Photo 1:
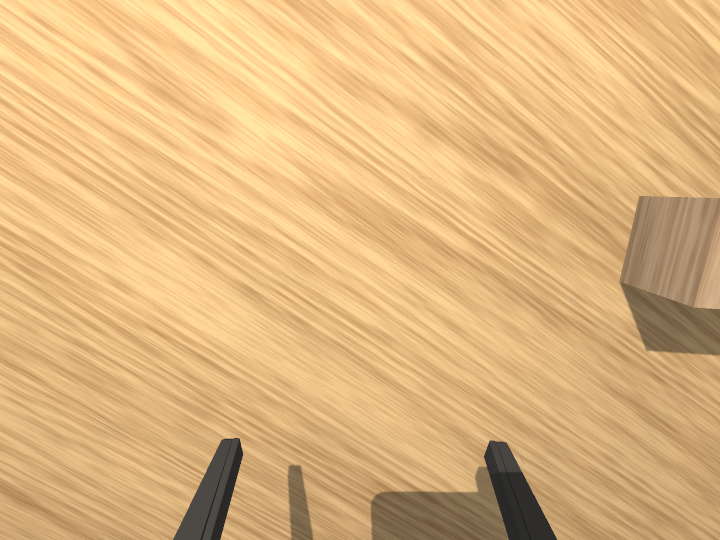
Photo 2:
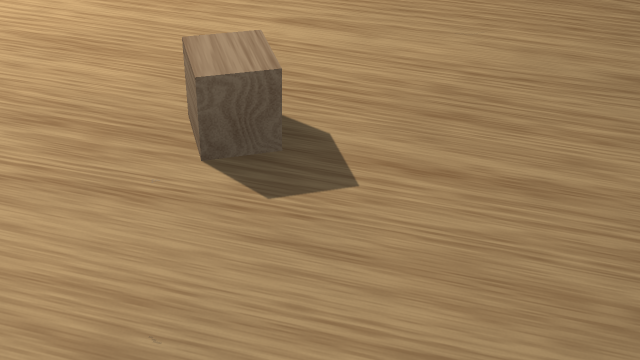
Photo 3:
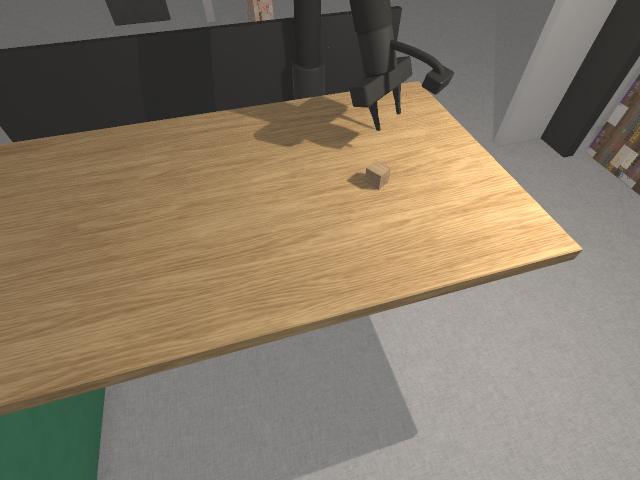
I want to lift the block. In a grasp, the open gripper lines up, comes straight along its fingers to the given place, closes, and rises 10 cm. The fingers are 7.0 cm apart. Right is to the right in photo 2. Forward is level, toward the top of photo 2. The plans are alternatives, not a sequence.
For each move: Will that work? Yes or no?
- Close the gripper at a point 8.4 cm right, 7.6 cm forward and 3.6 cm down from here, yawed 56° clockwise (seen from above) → No
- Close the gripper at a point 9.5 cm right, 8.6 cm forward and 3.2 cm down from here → Yes
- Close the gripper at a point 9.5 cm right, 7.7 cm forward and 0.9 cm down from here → No
